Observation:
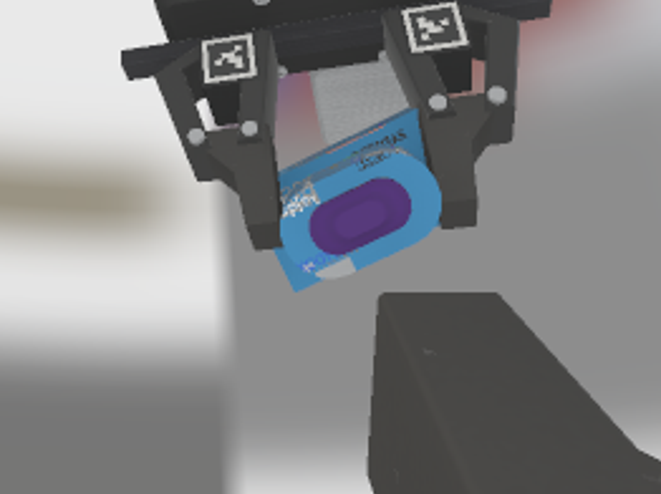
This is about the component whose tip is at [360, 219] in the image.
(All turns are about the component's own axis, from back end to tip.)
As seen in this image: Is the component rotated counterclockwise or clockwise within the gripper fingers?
Counterclockwise
